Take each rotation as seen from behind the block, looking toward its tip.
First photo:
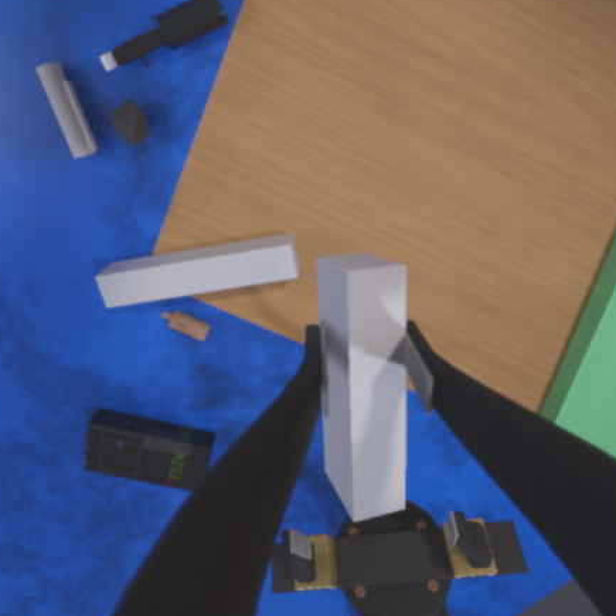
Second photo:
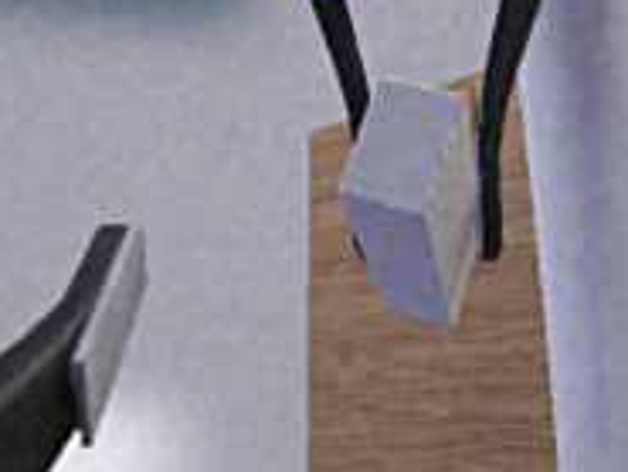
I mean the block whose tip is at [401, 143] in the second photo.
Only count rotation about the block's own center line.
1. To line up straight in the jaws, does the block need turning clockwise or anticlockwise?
Clockwise
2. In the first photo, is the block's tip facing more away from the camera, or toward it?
Away
